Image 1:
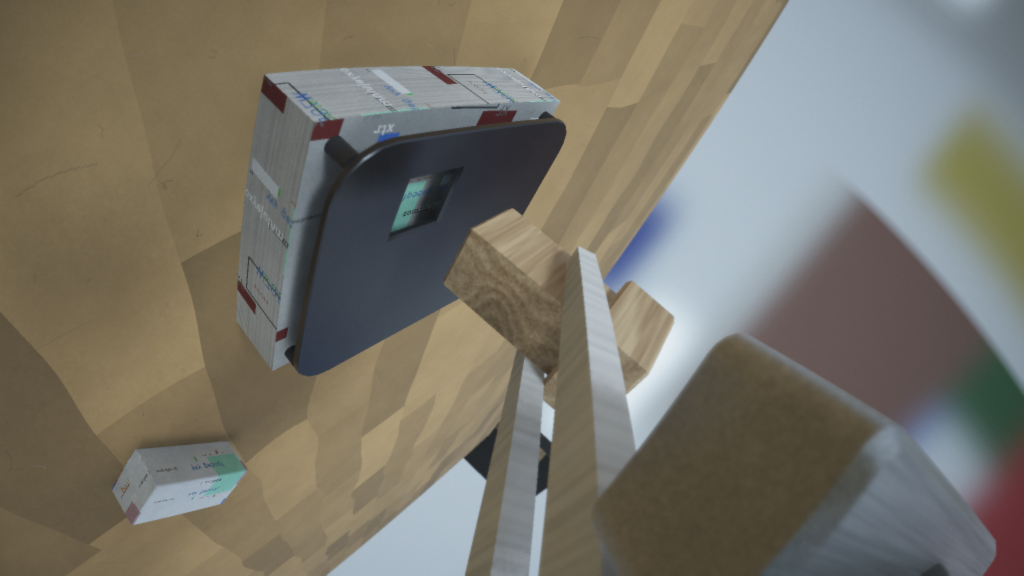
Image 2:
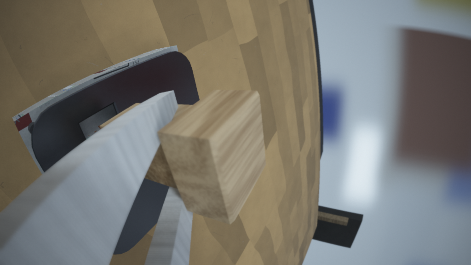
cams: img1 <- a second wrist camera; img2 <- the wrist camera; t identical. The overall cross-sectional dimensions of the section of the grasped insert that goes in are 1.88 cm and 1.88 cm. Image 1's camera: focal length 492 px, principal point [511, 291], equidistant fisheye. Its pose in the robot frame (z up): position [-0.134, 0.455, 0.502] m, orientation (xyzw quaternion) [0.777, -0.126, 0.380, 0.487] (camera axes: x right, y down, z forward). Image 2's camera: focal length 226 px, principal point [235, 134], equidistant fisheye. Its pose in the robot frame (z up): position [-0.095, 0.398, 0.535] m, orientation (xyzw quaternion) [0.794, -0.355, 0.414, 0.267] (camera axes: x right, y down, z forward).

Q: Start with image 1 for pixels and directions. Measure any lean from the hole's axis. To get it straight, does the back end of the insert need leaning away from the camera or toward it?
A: Toward the camera

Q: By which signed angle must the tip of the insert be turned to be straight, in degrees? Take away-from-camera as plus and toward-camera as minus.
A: +5°

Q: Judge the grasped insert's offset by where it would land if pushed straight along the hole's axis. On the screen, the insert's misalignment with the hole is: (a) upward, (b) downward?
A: (a) upward

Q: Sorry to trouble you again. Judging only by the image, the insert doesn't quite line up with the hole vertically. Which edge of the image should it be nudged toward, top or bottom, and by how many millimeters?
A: Bottom, 1 mm
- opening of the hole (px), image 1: [425, 203]
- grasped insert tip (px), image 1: [475, 243]
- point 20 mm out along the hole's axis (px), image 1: [477, 250]
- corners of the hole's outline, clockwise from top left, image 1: [411, 180], [462, 168], [438, 222], [389, 239]
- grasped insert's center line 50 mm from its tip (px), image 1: [628, 372]
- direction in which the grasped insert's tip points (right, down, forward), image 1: [-0.75, -0.64, 0.15]
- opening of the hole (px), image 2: [105, 132]
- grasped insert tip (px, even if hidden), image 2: [125, 135]
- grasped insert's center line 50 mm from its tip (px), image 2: [243, 155]
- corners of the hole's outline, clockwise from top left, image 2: [79, 123], [114, 103], [128, 139], [97, 161]
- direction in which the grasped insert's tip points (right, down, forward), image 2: [-0.89, -0.10, 0.43]
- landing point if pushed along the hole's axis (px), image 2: [105, 129]
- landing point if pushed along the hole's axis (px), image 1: [428, 200]

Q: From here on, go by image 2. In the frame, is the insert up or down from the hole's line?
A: It's up from the line in the frame.

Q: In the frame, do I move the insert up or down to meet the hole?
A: down

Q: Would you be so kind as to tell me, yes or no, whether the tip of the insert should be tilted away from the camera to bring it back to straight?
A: Yes
